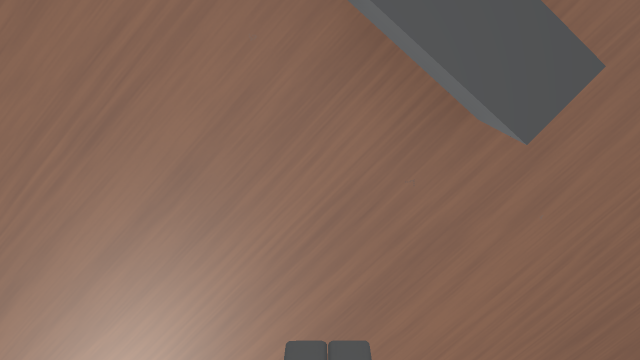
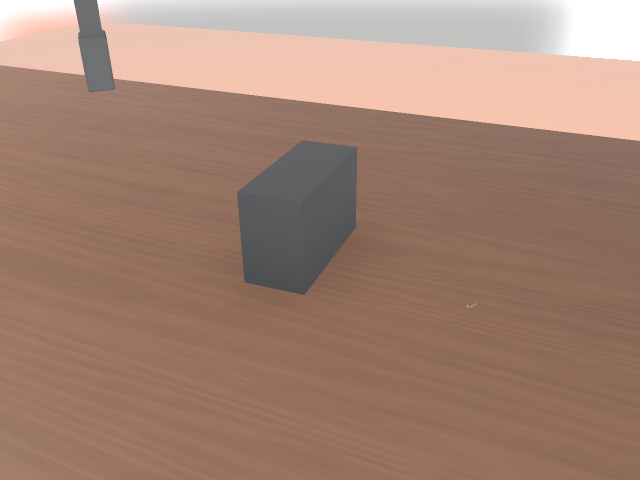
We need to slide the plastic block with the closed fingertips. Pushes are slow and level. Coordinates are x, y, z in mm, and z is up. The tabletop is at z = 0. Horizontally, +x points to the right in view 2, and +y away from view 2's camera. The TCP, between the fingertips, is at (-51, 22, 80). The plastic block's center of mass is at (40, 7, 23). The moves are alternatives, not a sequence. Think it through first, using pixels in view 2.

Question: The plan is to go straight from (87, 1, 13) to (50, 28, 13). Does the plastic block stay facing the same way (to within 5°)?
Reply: Center of mass: (303, 211)
Path: (402, 234) to (325, 211)
Looking along the push, its line passes 23 mm right of the center of mass.
Pushing on the right turns it counterclockwise.
Answer: No.

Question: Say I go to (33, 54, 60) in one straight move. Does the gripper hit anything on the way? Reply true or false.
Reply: Path of the gripper's tip: (101, 85) to (291, 106)
Height above the table: 80 mm to 60 mm
Nothing is in the way.
Answer: false

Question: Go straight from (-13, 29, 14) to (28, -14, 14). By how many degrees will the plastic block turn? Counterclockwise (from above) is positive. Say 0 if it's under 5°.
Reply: Center of mass: (303, 211)
Path: (202, 209) to (275, 248)
Looking along the push, its line passes 24 mm right of the center of mass.
Pushing on the right turns it counterclockwise.
Answer: 29
